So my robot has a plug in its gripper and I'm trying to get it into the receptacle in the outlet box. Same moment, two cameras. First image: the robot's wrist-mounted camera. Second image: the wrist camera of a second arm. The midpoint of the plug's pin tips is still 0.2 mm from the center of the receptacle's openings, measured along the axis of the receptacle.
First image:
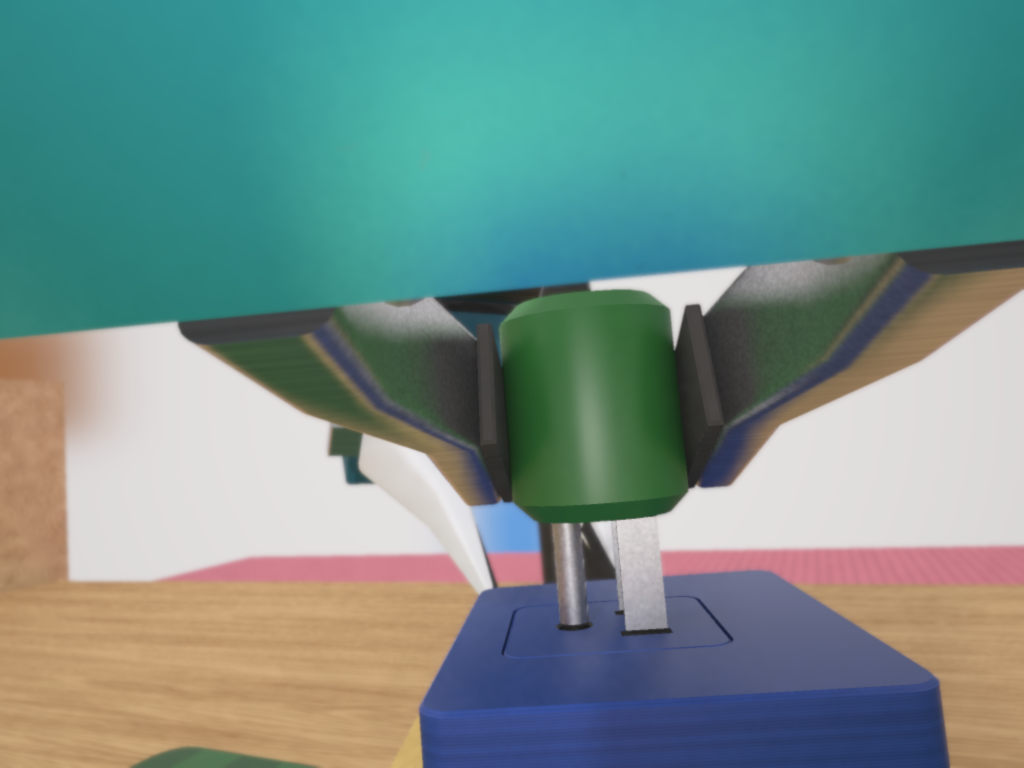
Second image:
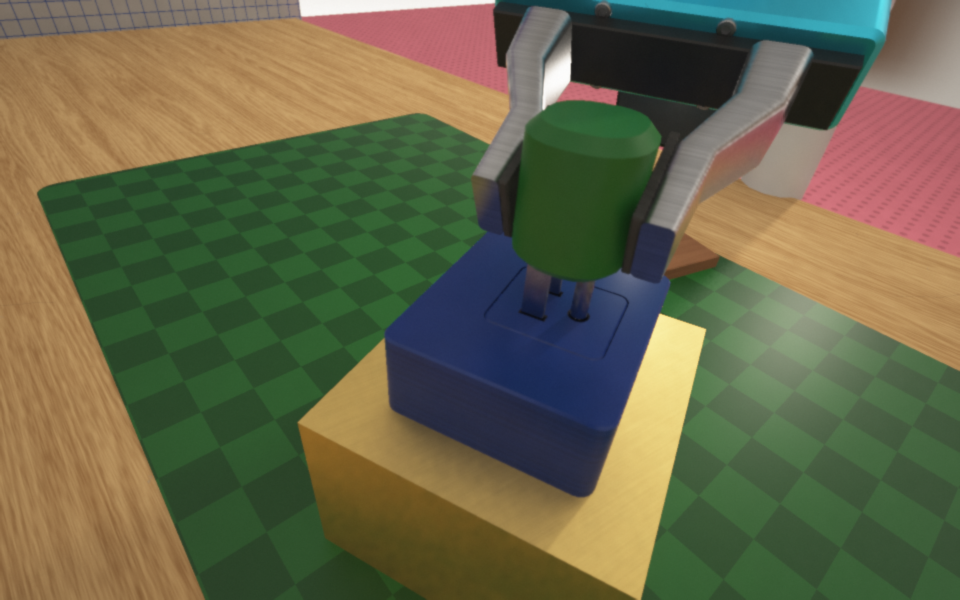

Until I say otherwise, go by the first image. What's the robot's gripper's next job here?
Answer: It's lined up and straight, so push it straight in.
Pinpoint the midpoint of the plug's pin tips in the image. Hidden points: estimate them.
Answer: (610, 621)
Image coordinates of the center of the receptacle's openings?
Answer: (610, 623)
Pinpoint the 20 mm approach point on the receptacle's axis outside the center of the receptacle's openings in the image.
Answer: (598, 500)
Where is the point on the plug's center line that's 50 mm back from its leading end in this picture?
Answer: (583, 321)
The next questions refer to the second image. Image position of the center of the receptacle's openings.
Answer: (558, 308)
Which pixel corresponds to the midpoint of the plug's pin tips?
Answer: (558, 307)
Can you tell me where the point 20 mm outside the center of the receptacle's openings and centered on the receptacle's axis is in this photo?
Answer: (570, 246)
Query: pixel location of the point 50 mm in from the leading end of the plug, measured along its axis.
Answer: (593, 129)
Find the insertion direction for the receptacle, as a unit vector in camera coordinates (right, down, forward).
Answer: [-0.06, 0.79, 0.61]
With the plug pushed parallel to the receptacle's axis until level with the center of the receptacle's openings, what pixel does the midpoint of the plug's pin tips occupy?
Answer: (558, 308)
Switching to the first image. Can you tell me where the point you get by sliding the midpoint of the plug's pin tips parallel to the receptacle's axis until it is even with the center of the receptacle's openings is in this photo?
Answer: (610, 622)
